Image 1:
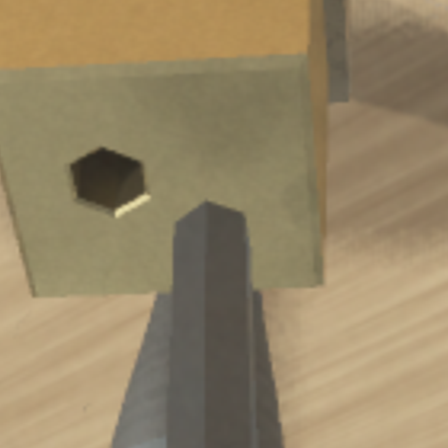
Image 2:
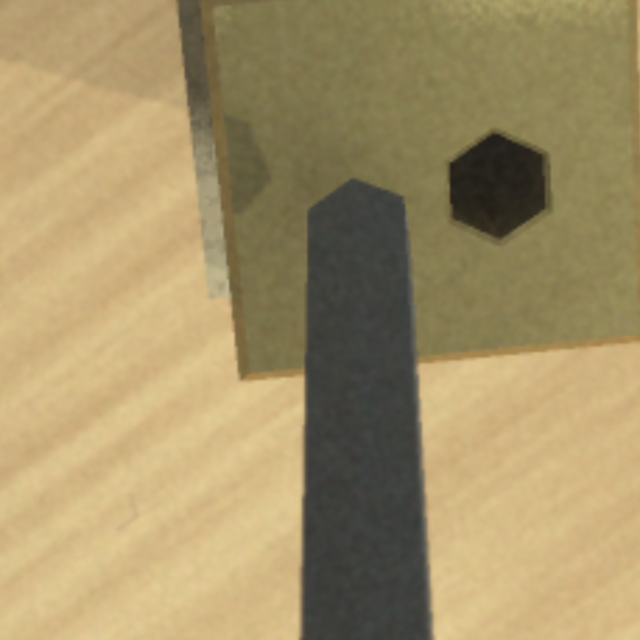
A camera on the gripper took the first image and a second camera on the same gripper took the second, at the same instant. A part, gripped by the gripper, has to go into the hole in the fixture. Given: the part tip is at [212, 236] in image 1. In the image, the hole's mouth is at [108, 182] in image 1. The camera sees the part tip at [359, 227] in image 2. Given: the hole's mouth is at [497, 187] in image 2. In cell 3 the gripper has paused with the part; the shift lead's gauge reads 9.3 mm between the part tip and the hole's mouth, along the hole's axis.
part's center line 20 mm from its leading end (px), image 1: [212, 339]
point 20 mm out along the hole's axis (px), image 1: [91, 310]
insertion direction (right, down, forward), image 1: [0.05, -0.82, 0.57]
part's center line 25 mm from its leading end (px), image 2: [362, 385]
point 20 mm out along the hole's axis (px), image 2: [529, 247]
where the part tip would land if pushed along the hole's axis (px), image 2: [352, 200]
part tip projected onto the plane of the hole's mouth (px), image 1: [216, 178]
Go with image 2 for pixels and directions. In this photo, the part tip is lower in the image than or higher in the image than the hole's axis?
lower
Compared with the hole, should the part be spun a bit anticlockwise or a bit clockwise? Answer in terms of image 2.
clockwise
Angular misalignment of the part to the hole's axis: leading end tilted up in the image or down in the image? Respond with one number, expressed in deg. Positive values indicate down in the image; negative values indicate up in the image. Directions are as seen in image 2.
-13
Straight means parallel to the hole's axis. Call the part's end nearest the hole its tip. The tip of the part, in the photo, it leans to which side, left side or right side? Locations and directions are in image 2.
right
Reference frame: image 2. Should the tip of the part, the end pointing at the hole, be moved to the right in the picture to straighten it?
No
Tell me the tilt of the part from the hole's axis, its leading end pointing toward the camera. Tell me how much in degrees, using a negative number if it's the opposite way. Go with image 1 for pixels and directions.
-13
